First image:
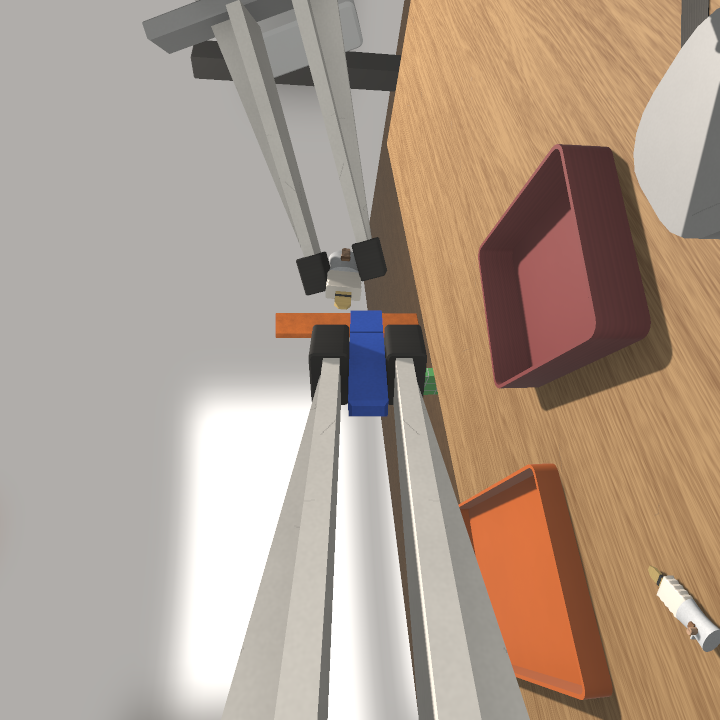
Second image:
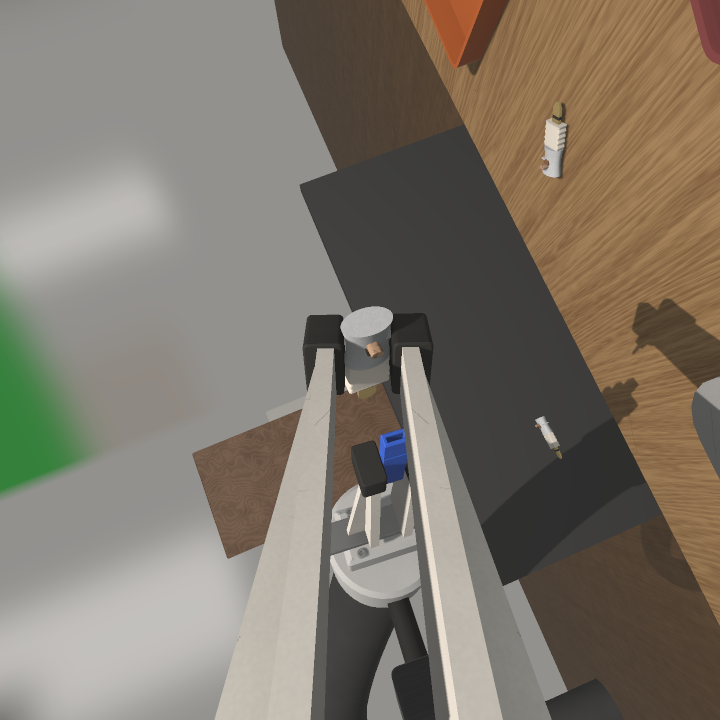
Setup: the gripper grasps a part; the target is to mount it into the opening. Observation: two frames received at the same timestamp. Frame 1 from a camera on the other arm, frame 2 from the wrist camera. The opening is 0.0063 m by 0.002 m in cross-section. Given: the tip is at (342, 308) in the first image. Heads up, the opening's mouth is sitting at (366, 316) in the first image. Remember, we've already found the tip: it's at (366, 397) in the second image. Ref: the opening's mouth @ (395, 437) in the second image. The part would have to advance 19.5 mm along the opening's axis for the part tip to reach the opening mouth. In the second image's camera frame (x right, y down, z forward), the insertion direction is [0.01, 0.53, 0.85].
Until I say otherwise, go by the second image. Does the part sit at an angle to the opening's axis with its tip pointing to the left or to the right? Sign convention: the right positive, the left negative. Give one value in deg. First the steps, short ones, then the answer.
Tip at (366, 397)
30 mm back along its center line: (366, 344)
If it were straight, that would be at (366, 344)
The difference has a component of 0.2 px to the right
At about 3.76 px/mm, that's 0.2 / 3.76 = 0.1 mm
Its tail end leans asin(0.1 / 30) = 0° that way
Answer: 0
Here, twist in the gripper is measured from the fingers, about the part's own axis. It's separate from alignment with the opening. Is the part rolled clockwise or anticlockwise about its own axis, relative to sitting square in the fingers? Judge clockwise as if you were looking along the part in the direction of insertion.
anticlockwise
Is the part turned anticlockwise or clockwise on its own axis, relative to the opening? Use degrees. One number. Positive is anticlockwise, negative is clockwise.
6
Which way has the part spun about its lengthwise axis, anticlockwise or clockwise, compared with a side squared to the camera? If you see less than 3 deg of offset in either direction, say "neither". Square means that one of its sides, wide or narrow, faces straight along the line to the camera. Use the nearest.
anticlockwise
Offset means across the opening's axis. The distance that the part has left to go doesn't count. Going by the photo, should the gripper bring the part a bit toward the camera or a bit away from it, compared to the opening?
A bit toward the camera, 4.7 mm.
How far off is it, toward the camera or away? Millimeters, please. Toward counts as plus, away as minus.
-4.7 mm
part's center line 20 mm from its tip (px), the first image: (343, 282)
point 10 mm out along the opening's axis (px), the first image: (365, 300)
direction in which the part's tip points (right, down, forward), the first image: [0.00, 0.58, -0.81]
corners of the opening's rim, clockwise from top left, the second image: (386, 437), (403, 432), (405, 437), (387, 442)
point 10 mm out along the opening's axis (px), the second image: (397, 425)
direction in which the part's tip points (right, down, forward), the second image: [0.01, 0.53, 0.85]
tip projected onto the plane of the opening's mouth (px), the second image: (366, 422)
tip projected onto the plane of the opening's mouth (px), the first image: (340, 339)
